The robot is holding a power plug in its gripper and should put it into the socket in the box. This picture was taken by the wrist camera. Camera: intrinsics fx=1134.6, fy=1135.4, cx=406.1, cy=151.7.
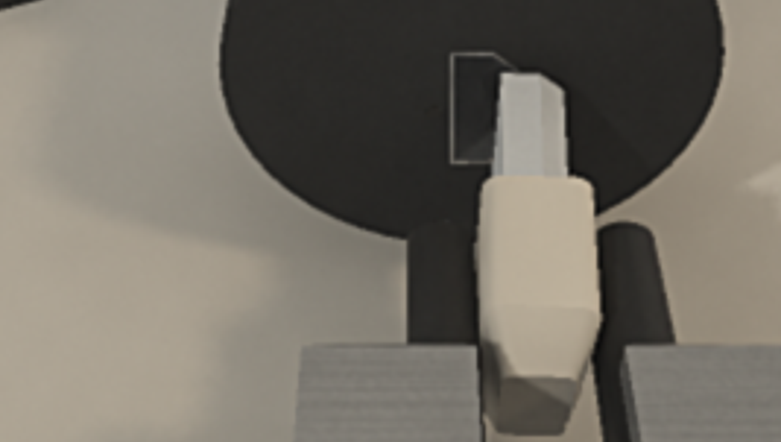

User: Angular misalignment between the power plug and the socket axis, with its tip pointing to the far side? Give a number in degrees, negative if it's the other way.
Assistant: -7
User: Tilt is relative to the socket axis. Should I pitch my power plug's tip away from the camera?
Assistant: Yes.
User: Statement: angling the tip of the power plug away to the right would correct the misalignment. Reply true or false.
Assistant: false
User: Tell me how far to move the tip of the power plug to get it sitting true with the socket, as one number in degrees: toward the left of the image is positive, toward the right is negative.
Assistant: 4°
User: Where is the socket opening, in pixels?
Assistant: [484, 110]
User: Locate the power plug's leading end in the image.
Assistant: [527, 121]
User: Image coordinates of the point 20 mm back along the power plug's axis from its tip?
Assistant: [530, 245]
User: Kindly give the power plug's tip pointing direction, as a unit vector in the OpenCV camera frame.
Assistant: [0.05, -0.80, 0.60]
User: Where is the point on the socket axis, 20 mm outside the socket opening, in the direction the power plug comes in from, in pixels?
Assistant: [491, 220]
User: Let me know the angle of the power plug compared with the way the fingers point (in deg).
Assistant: 9
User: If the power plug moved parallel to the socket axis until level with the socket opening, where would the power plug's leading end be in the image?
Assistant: [526, 108]
